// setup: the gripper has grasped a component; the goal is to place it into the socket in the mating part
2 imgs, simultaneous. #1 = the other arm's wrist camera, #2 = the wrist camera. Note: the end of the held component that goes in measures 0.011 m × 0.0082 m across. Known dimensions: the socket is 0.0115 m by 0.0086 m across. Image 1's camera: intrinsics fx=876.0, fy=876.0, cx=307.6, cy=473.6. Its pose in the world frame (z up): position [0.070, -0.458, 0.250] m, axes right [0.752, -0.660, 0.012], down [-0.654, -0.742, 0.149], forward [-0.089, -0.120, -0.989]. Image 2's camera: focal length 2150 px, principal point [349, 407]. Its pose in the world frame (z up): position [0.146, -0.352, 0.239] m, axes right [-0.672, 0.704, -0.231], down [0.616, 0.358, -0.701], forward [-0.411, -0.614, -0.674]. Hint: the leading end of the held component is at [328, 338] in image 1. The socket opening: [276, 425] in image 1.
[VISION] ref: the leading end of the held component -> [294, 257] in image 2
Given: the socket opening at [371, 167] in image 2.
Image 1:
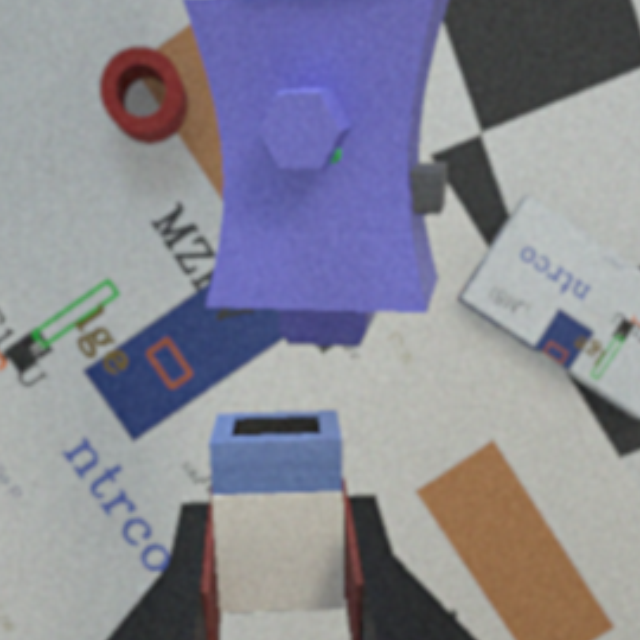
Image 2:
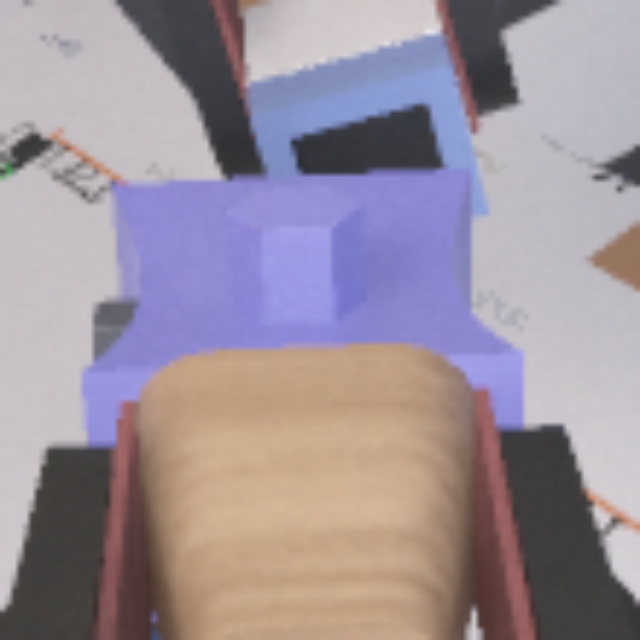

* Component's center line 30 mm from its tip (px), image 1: [324, 82]
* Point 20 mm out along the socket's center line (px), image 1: [270, 271]
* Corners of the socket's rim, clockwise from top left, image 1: [234, 418], [318, 415], [320, 433], [231, 436]
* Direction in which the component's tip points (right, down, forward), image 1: [0.03, 0.90, 0.43]
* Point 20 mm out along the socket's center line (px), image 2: [391, 284]
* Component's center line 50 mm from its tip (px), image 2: [313, 589]
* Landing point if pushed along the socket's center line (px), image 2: [288, 192]
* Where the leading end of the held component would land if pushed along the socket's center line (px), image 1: [329, 423]
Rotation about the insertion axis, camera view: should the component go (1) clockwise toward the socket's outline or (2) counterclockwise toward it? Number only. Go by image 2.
2
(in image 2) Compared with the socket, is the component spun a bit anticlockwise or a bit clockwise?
clockwise
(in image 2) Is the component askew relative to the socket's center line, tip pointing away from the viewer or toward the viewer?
Away
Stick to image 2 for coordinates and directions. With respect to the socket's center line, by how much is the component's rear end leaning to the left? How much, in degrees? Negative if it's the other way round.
1
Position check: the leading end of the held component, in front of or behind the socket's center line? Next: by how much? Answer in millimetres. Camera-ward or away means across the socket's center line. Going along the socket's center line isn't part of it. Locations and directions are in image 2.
Behind, 1.3 mm
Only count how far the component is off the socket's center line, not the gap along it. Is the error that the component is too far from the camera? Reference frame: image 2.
Yes
